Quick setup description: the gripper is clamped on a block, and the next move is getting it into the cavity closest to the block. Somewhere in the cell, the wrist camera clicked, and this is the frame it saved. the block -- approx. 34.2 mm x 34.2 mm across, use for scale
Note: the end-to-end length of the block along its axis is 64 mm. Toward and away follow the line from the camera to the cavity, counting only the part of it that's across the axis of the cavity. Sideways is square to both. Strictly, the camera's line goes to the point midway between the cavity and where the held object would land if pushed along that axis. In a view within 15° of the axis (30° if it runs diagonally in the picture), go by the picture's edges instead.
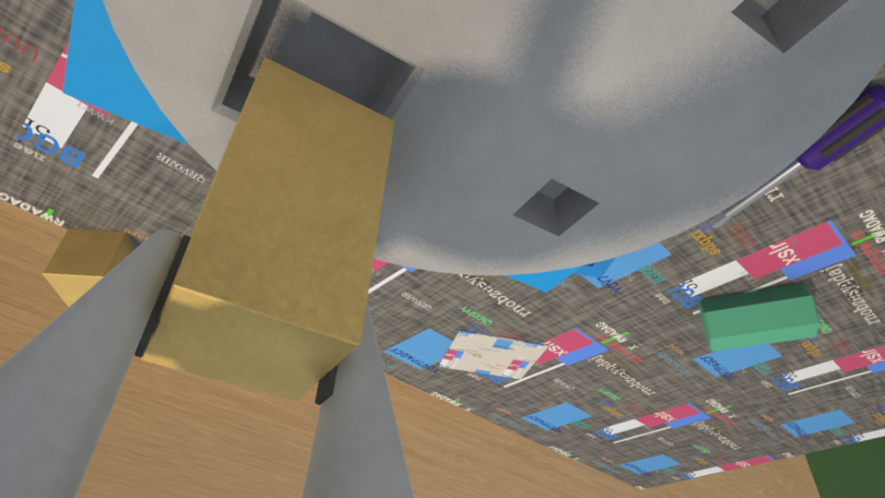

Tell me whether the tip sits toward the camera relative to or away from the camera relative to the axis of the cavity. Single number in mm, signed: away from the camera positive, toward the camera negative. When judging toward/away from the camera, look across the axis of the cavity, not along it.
+7.4
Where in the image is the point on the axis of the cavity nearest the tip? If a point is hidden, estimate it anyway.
(308,111)
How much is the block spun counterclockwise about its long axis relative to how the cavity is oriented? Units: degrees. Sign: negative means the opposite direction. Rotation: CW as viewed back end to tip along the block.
0
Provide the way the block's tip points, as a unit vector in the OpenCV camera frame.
[0.05, -0.79, 0.60]
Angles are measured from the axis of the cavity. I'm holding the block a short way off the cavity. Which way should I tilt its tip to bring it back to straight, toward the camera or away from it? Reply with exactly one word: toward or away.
away
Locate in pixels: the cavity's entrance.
(313,91)
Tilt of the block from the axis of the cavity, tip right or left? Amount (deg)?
Right, 1 degree
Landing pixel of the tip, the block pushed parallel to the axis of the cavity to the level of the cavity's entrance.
(313,113)
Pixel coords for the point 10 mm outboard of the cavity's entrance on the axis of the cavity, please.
(307,114)
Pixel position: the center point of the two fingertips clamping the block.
(267,271)
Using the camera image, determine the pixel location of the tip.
(307,133)
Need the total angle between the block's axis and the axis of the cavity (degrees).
2 degrees
